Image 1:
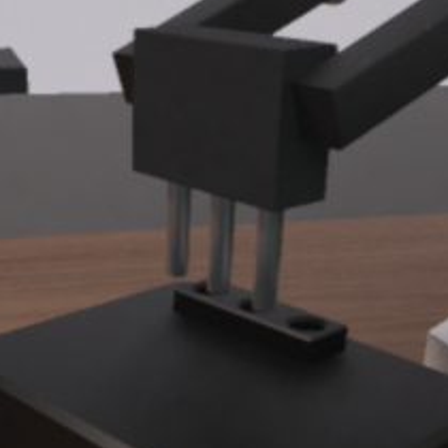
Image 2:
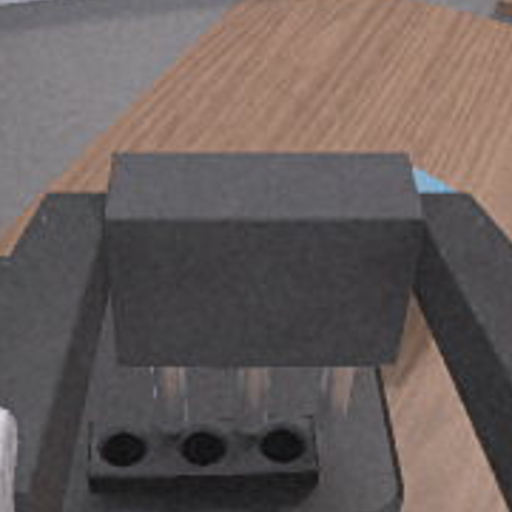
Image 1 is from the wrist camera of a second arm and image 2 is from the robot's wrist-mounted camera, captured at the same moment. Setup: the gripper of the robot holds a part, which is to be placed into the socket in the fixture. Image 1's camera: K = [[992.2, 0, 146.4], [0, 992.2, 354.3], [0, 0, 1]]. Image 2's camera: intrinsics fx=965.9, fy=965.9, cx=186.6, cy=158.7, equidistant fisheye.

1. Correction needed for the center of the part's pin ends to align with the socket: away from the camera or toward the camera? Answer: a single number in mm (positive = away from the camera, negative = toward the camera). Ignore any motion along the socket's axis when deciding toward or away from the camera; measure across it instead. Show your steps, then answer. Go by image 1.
Image 1: tip at (218, 289), socket at (257, 305)
Image 2: tip at (250, 422), socket at (202, 445)
Let g be the gap along the axis, d the offset away from image 1's camera, and s the offset to the right in image 1
s ≈ -7.4 mm
In image 1 it looks 2.6 mm out along the axis: 0.94 g + 0.35 d + 0.01 s = 2.6
In image 2 it looks 3.5 mm out along the axis: 0.58 g - 0.59 d - 0.56 s = 3.5
Solving: g = 1.8 mm, d = 2.8 mm
Answer: -2.8
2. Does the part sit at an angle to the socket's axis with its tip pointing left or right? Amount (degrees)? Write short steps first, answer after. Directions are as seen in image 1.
Tip at (218, 289)
30 mm back along its center line: (226, 131)
If it were straight, that would be at (226, 131)
The difference has a component of 0.0 px left
At about 5.6 px/mm, that's 0.0 / 5.6 = 0.0 mm
Its top leans asin(0.0 / 30) = 0° that way
Answer: 0 degrees
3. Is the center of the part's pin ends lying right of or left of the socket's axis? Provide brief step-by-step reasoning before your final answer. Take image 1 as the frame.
Tip at (218, 289), socket at (257, 305)
Gap along the axis ≈ 1.8 mm
Pushed straight in, it lands at (218, 298)
Its miss has a component of 38.8 px left
Scale that way ≈ 5.28 px/mm
Offset = 38.8 / 5.28 = 7.3 mm
Answer: left
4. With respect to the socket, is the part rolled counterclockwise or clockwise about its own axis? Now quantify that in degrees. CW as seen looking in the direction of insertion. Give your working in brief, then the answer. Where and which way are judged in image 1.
Across its tip, its midline runs from (210, 292) to (227, 287)
Matched to the socket, that would run from (211, 292) to (226, 287)
So it's rolled about 2° clockwise
Answer: clockwise, 2 degrees
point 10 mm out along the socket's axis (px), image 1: (260, 254)
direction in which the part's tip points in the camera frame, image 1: [-0.01, 0.91, 0.40]
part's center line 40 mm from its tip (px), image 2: (262, 224)
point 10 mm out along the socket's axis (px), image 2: (202, 404)
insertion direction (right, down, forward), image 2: [0.01, 0.79, 0.61]
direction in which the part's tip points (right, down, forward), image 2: [0.01, 0.79, 0.61]
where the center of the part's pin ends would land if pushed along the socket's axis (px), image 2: (250, 428)
